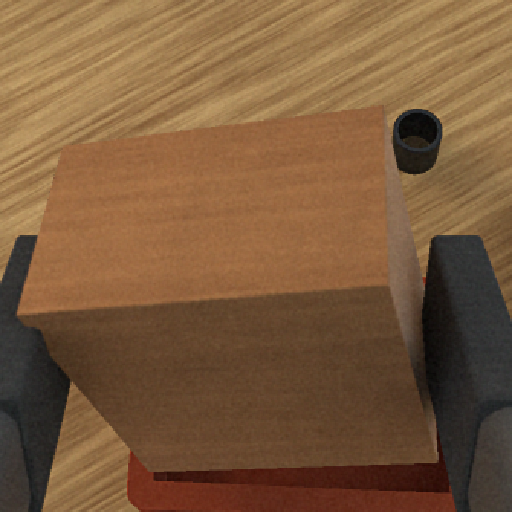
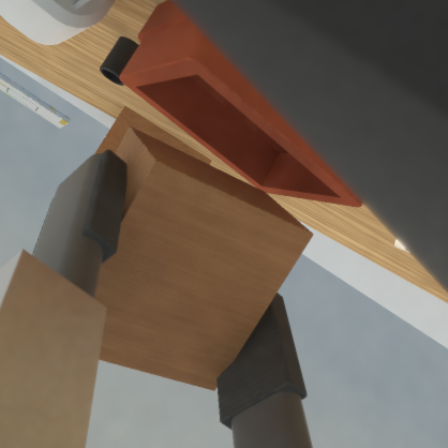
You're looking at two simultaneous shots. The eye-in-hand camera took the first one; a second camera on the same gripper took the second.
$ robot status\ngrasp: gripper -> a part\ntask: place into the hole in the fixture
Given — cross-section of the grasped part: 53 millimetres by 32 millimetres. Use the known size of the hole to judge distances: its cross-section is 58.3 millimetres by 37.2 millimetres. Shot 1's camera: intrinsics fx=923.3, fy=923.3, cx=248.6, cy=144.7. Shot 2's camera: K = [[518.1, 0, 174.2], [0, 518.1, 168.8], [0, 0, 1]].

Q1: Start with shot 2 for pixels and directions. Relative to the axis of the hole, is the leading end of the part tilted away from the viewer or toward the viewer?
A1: Toward

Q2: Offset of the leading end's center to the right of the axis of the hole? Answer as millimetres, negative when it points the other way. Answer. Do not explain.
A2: +1

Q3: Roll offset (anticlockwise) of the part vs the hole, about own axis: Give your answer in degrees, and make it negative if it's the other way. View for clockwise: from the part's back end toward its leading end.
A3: +1.8

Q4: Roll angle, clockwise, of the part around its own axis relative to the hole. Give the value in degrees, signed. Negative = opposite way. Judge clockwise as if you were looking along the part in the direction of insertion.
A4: -1.8

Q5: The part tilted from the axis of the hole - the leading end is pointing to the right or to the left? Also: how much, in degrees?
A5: 0.7 deg right

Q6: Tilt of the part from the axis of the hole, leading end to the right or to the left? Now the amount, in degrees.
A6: 0.7 deg right

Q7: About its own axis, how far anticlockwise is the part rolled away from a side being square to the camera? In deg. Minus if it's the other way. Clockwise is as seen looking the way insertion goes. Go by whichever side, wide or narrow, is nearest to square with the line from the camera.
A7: -28.9
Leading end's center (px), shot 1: (292, 385)
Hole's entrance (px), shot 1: (301, 389)
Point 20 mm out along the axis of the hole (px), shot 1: (295, 375)
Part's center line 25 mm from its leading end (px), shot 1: (259, 318)
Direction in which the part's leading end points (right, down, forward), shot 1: [0.26, 0.65, 0.72]
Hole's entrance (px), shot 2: (235, 140)
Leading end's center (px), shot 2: (219, 178)
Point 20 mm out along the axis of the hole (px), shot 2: (202, 198)
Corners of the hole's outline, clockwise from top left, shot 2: (135, 86), (197, 74), (341, 197), (261, 186)
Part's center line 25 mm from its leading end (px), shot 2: (177, 250)
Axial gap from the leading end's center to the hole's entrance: 12 mm
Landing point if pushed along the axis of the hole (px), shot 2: (239, 142)
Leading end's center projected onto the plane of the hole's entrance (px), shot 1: (295, 393)
